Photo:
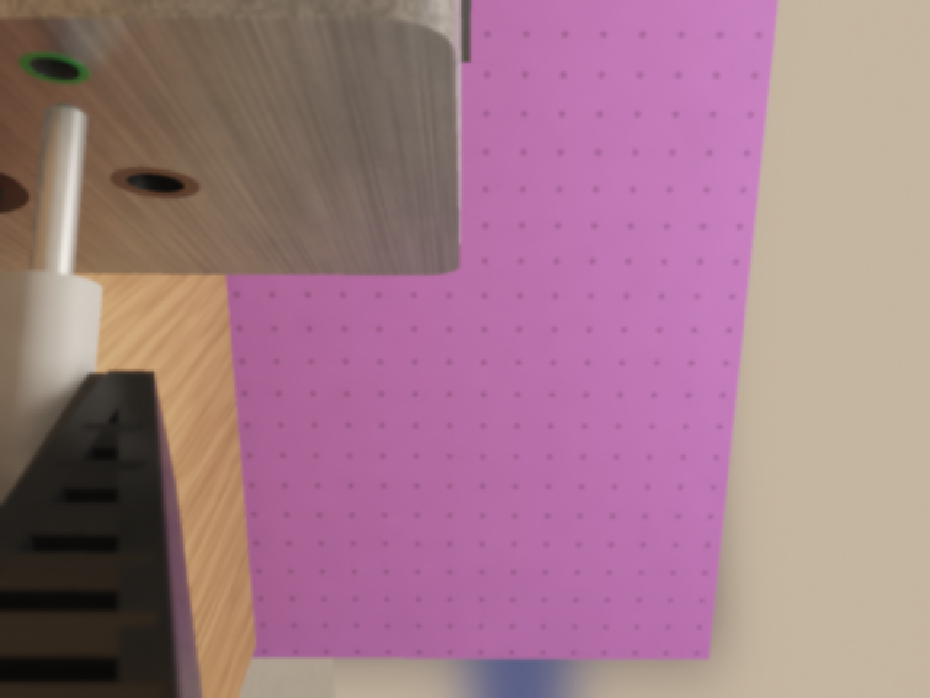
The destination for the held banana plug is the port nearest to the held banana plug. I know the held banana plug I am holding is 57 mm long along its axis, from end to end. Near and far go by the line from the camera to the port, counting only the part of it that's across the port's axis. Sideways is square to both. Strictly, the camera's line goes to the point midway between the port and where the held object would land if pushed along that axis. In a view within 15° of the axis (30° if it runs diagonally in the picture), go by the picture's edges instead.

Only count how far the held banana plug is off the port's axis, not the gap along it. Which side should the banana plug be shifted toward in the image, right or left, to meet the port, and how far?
Left, 1 mm

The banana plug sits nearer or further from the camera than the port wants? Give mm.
Further, 3 mm.
